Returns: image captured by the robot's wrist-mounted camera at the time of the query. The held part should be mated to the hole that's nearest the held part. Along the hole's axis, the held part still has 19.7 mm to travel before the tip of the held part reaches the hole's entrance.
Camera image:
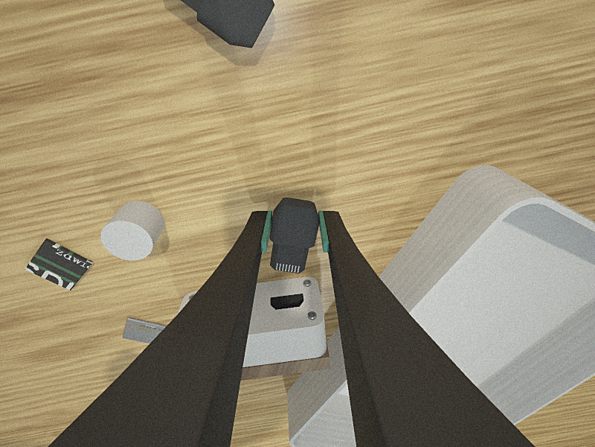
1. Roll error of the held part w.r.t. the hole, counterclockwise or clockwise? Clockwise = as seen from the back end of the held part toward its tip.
Clockwise

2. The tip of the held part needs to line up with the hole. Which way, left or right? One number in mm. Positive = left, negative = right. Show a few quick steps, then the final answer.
Tip at (287, 267), hole at (287, 301)
Gap along the axis ≈ 19.7 mm
Pushed straight in, it lands at (291, 297)
Its miss has a component of 5.3 px right
Scale that way ≈ 2.05 px/mm
Offset = 5.3 / 2.05 = 2.6 mm
Final answer: 2.6

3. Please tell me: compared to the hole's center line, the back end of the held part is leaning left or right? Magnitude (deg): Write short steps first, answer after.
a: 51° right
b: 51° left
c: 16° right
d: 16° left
Tip at (287, 267)
30 mm back along its center line: (298, 206)
If it were straight, that would be at (278, 210)
The difference has a component of 20.1 px right
At about 2.45 px/mm, that's 20.1 / 2.45 = 8.2 mm
Its back end leans asin(8.2 / 30) = 16° that way, so its tip points left
Final answer: c

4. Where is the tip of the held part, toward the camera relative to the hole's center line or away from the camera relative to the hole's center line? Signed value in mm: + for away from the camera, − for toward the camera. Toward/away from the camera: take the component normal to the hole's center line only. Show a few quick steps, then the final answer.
Tip at (287, 267), hole at (287, 301)
Gap along the axis ≈ 19.7 mm
Pushed straight in, it lands at (291, 297)
Its miss has a component of 3.3 px away from the camera
Scale that way ≈ 1.53 px/mm
Offset = 3.3 / 1.53 = 2.2 mm
Final answer: 2.2

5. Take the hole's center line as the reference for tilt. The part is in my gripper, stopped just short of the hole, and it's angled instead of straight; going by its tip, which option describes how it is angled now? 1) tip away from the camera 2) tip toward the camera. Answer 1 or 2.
2

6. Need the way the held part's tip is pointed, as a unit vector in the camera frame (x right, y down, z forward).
[-0.16, 0.89, 0.43]

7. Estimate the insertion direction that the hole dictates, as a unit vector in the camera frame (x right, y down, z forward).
[0.10, 0.84, 0.54]

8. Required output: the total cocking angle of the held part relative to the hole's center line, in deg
17°
